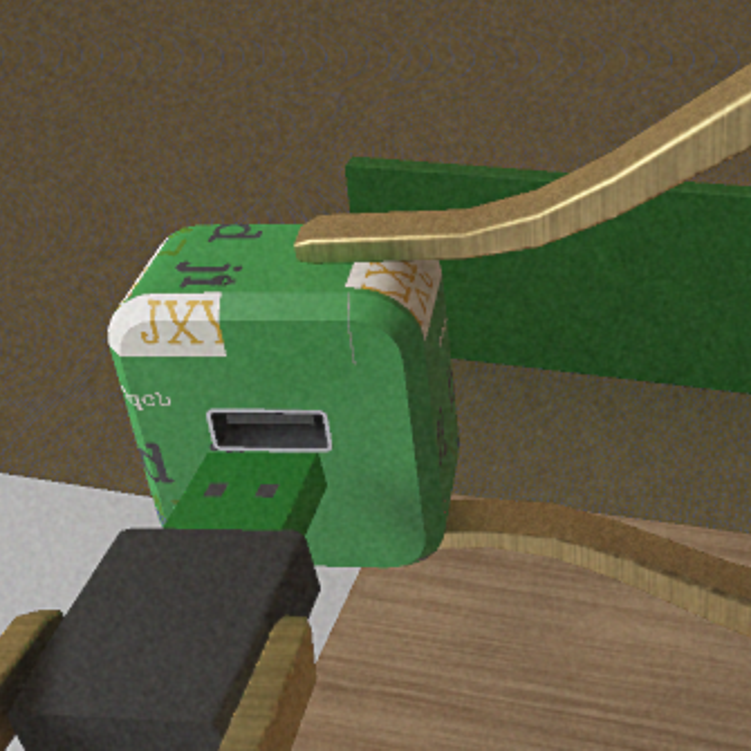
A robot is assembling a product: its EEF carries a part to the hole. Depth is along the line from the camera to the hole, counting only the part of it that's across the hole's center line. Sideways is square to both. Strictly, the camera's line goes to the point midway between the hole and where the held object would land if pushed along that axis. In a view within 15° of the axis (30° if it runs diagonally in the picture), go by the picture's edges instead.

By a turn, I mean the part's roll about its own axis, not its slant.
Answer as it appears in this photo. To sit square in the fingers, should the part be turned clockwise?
Yes
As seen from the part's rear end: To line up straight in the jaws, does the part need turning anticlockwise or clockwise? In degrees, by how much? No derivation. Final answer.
Clockwise, 5°
